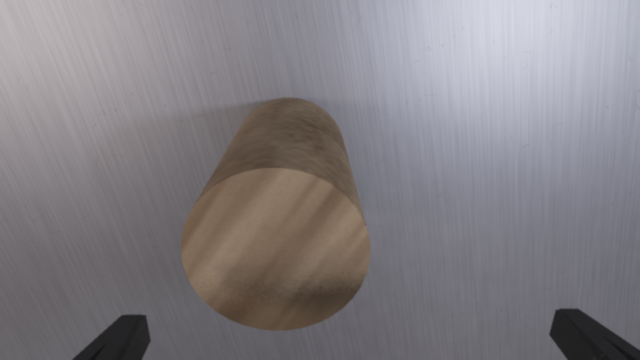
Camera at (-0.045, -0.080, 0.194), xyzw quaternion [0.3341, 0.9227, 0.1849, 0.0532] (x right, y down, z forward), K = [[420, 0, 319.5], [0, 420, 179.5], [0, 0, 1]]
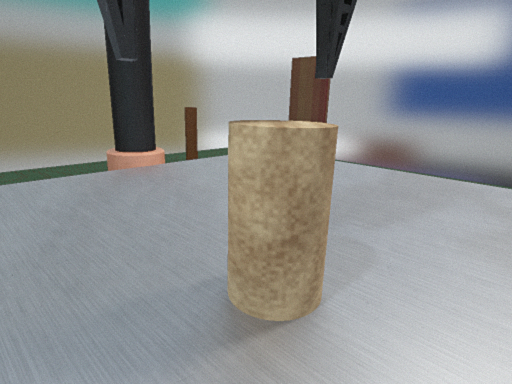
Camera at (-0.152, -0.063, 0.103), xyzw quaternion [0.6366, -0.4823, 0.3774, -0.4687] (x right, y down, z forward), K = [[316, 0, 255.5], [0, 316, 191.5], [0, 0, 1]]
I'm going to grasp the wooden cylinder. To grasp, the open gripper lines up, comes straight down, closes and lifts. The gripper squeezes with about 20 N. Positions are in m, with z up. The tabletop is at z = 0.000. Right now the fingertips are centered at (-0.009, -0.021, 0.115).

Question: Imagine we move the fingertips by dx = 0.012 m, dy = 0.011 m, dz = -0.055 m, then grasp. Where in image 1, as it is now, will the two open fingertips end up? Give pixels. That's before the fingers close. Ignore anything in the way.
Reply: (200, 256) and (456, 254)

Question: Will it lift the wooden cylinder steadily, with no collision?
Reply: No
